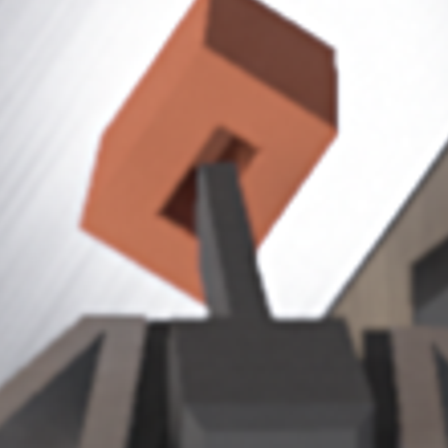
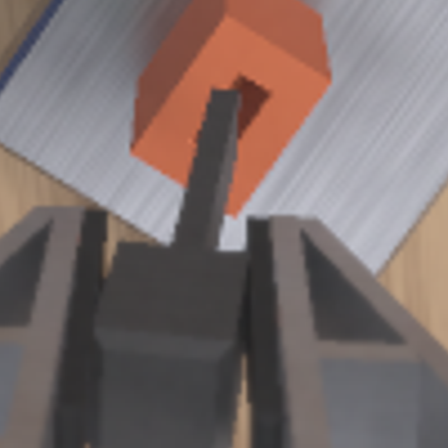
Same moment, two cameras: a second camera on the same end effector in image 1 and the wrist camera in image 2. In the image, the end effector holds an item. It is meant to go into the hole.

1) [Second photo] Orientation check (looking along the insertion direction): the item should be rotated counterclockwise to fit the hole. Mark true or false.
False
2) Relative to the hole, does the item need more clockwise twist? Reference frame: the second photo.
Yes.
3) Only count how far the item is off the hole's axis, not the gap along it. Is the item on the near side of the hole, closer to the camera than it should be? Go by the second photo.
Yes
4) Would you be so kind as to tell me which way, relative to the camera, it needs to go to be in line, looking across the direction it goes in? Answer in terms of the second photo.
Away from the camera
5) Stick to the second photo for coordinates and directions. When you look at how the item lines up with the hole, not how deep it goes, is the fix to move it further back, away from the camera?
Yes
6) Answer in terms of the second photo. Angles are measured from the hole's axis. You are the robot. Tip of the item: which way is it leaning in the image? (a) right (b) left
a
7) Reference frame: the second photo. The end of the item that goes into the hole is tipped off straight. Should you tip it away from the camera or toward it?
away
